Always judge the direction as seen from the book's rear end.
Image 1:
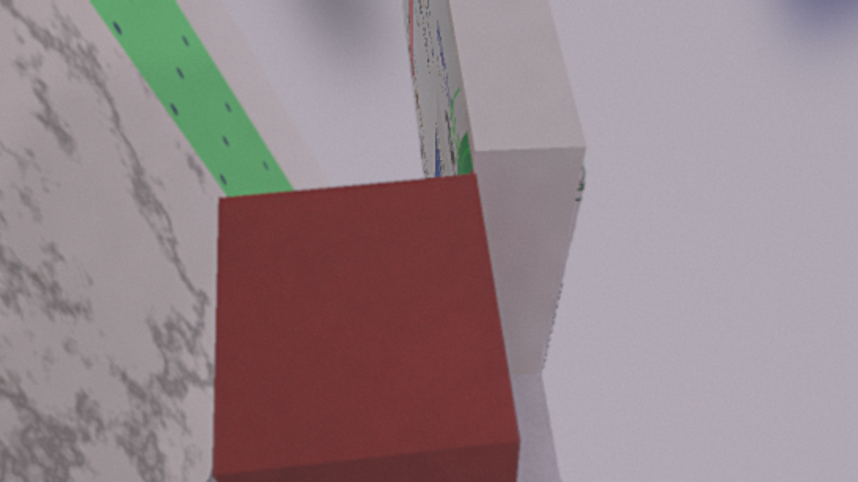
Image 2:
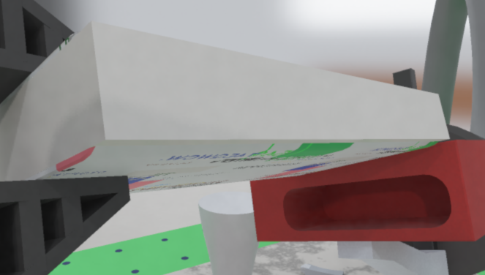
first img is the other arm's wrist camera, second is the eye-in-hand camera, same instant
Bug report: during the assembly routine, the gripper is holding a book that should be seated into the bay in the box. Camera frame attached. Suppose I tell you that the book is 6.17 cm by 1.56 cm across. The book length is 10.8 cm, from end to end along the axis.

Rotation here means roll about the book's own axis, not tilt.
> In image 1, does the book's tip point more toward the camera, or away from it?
Toward
